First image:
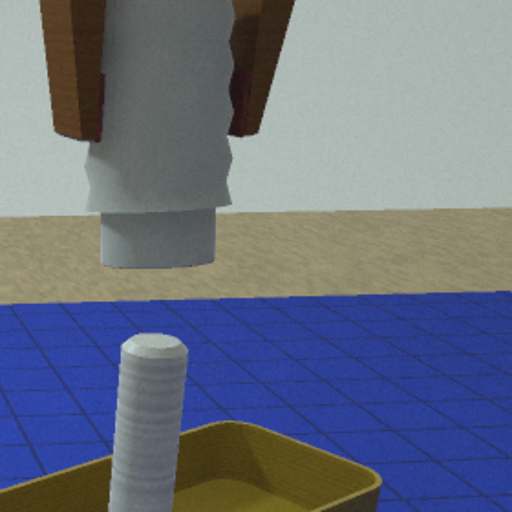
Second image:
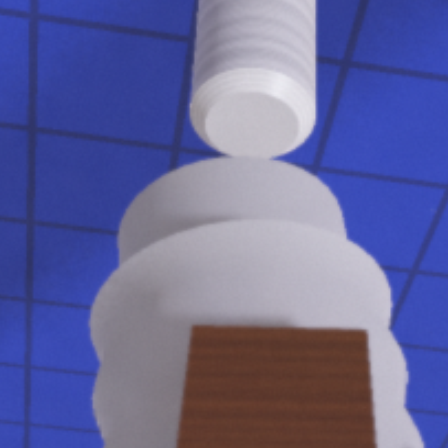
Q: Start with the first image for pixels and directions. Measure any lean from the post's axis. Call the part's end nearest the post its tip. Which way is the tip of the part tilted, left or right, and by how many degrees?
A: Right, 5 degrees
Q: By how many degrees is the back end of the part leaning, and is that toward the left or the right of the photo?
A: 5°, toward the left.
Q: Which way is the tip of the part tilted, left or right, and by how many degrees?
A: Right, 5 degrees
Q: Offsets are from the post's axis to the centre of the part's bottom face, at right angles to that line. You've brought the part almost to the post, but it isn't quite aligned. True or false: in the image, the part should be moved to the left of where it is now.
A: False
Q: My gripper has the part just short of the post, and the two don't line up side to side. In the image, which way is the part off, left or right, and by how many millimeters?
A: Left, 1.2 mm
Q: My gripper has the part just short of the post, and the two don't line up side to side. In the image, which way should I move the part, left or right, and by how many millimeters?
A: Right, 1.2 mm
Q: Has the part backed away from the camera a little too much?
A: No
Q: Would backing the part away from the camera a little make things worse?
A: No
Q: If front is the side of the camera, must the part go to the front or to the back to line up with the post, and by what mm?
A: To the back, 2.7 mm.
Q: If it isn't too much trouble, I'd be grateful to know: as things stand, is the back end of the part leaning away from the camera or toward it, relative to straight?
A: Away
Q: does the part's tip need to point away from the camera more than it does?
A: yes
